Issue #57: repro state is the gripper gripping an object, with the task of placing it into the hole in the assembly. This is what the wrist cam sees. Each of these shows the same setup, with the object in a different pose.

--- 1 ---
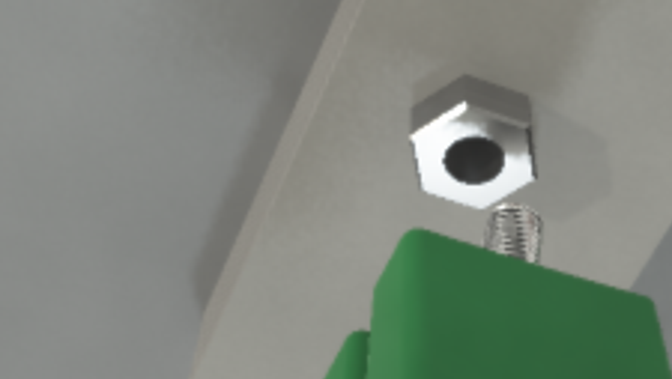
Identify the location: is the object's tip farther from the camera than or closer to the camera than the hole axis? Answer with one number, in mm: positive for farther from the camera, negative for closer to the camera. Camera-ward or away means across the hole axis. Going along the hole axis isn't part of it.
1.6
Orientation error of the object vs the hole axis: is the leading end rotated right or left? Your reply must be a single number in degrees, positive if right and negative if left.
6
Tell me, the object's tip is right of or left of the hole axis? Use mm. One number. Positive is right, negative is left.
3.4

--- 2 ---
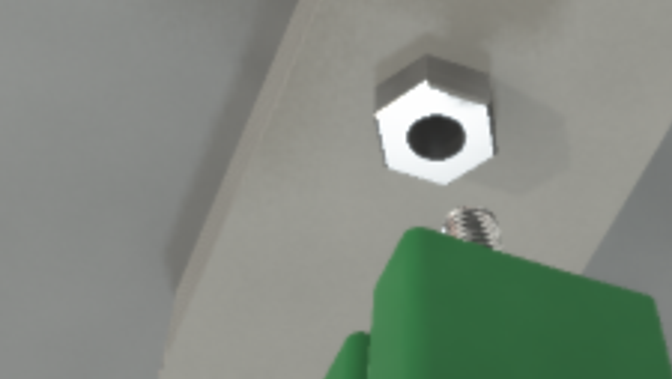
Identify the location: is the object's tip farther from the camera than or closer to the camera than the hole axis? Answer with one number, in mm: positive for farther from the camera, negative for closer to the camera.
1.0
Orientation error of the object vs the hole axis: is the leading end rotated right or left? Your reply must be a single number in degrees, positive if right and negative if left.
-5
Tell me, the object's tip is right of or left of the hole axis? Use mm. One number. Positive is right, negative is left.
2.6

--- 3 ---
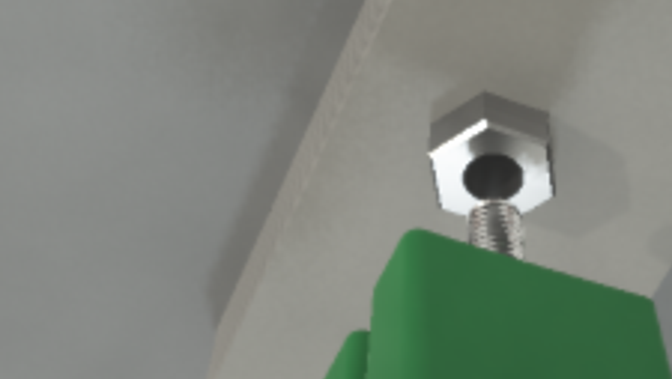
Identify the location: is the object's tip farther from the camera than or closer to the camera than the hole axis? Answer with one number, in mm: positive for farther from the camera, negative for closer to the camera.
0.0
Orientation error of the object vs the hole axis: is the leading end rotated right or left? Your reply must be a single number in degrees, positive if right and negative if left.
0
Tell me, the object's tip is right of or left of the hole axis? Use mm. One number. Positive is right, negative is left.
0.0
